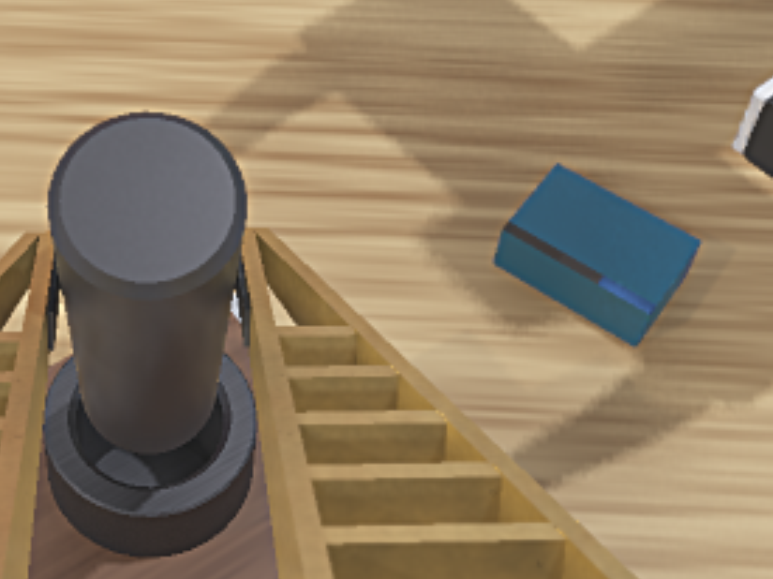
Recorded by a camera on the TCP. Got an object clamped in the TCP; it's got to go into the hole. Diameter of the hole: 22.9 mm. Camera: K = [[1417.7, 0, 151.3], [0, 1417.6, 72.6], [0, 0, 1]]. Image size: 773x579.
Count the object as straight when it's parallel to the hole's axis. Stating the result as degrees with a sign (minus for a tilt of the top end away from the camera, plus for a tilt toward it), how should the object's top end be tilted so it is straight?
-18°

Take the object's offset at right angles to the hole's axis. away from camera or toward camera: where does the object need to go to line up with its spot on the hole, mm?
away from camera, 4 mm
